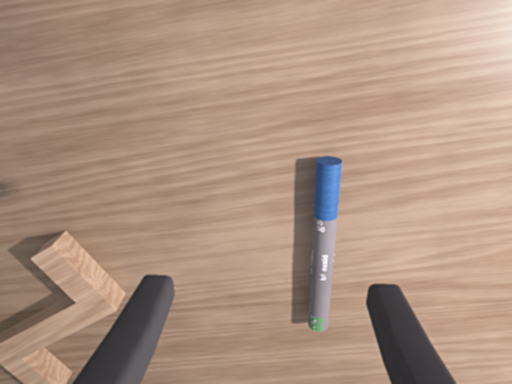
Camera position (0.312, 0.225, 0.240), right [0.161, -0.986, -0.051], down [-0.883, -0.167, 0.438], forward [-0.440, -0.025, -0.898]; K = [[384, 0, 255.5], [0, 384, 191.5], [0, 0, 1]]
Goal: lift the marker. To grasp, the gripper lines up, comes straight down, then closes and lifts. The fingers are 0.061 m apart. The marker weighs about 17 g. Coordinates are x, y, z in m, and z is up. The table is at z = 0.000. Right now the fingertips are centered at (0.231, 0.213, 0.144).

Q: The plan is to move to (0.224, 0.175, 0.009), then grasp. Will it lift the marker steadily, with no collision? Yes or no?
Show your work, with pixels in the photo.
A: Open fingertips: (281, 166) and (377, 168)
Their height above the table: 0.009 m
Way in: clear.
The fingers overlap it by 0.007 m from their tips.
Width at the pads: 0.015 m
Once gripped, the pads press on it about 5° from head-on.
Weight: about 17 g
Center of mass: (323, 251), 0.066 m horizontally from the middle of where it's gripped
The pads can hold that.
Answer: Yes
